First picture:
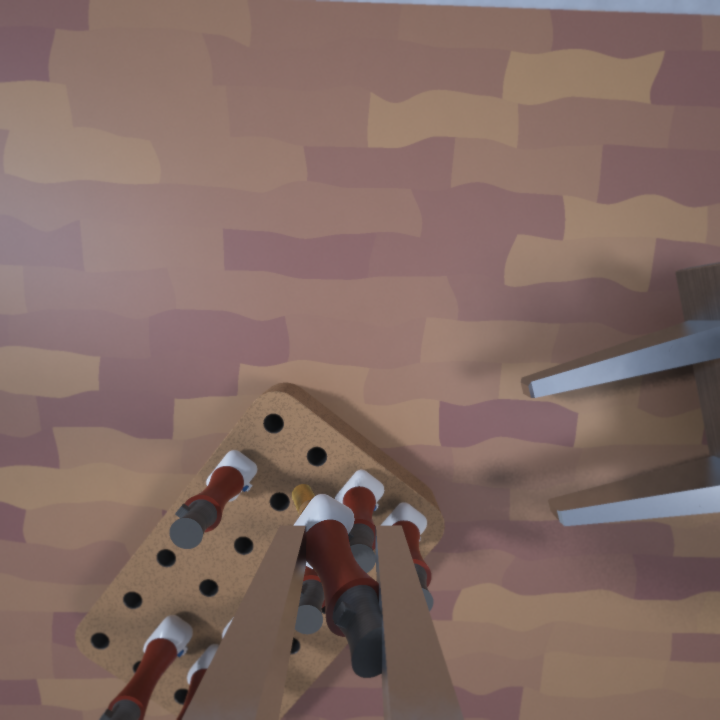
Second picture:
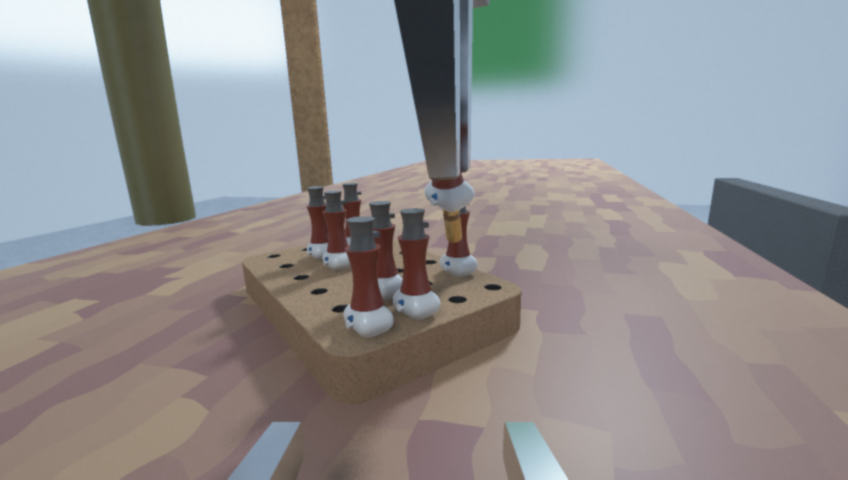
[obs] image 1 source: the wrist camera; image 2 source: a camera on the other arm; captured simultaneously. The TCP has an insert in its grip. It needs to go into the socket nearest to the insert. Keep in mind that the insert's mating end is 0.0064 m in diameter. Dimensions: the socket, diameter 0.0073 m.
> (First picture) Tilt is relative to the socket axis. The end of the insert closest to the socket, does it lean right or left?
It leans left.
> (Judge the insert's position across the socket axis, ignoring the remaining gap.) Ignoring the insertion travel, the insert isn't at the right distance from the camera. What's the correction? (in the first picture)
Bring it closer to the camera.
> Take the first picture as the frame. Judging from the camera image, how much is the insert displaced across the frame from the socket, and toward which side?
1 mm toward the left
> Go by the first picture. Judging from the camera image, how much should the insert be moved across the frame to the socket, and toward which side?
1 mm toward the right
